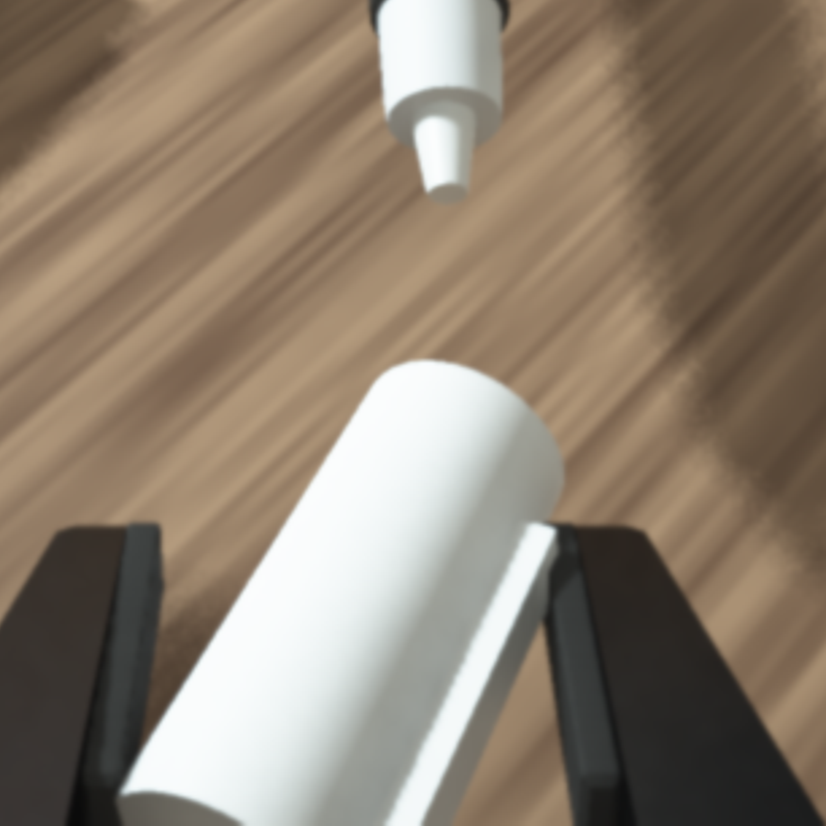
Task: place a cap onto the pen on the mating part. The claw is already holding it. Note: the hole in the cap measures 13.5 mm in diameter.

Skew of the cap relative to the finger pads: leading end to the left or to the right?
Right
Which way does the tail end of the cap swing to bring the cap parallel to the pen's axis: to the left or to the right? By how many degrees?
Right, 24°
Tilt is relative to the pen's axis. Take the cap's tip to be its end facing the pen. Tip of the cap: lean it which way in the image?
Left
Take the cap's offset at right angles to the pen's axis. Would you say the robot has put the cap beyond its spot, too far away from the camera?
No
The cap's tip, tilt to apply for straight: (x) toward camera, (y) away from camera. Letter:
x
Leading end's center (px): [465, 442]
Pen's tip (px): [447, 193]
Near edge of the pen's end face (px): [447, 182]
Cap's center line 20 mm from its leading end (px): [350, 650]
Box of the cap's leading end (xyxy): [369, 359, 565, 521]
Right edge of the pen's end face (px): [467, 192]
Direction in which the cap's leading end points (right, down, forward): [0.43, -0.50, 0.75]
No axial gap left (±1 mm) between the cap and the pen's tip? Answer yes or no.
No
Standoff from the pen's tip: 29.3 mm
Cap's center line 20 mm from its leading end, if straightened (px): [478, 718]
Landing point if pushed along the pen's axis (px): [450, 126]
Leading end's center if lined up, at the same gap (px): [461, 499]
